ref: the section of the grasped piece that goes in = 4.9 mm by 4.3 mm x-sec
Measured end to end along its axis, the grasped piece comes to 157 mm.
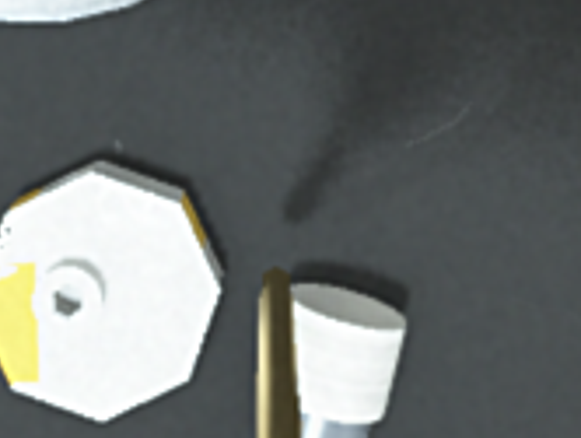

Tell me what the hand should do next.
Twist the grasped piece 3° counterclockwise, as seen from its rear end. Move the grasped piece 30.3 mm left and 14.5 mm farther from the camera. Then slide it straight in.
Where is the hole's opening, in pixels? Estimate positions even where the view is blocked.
[67, 301]
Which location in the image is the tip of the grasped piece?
[276, 281]
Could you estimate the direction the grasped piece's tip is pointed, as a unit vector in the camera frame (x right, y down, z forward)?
[-0.02, 0.04, 1.00]
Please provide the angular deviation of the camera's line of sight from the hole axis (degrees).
18°
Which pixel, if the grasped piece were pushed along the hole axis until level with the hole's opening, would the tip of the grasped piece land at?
[276, 264]
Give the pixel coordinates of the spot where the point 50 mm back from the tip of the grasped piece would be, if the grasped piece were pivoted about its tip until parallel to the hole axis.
[274, 401]
